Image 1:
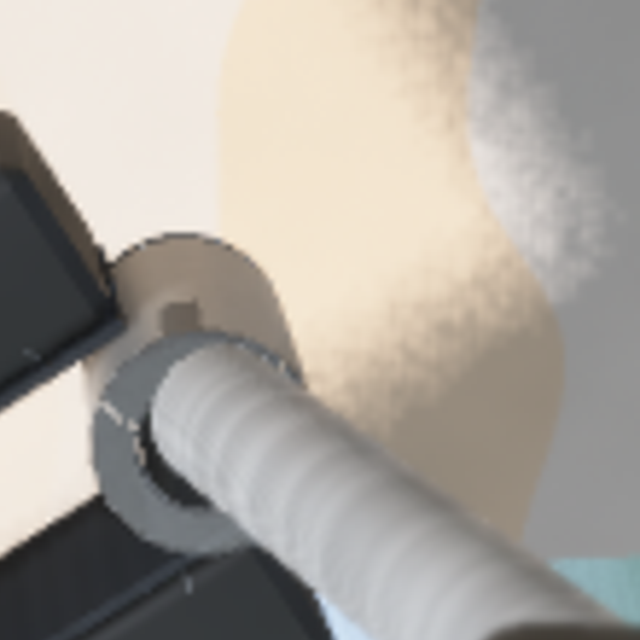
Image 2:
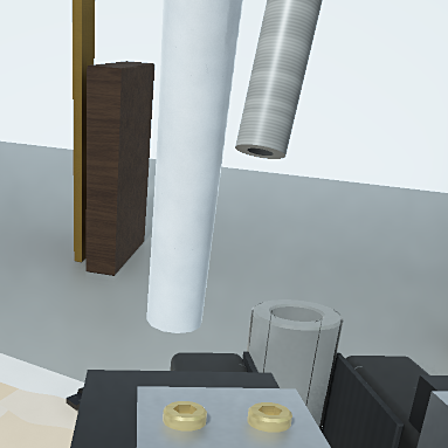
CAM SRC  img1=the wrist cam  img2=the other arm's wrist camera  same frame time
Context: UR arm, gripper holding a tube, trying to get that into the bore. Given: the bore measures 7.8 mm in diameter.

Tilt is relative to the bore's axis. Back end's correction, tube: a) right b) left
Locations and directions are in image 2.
b
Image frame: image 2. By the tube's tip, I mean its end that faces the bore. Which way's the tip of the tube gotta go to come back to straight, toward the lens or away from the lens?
Away
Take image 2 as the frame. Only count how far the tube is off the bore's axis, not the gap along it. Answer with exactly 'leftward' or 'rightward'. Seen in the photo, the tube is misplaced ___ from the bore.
leftward
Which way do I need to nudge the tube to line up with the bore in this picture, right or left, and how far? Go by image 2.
Right, 8.3 mm
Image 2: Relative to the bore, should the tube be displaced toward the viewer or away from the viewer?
Toward the viewer
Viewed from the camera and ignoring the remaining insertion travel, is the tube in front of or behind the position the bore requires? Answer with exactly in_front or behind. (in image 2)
behind
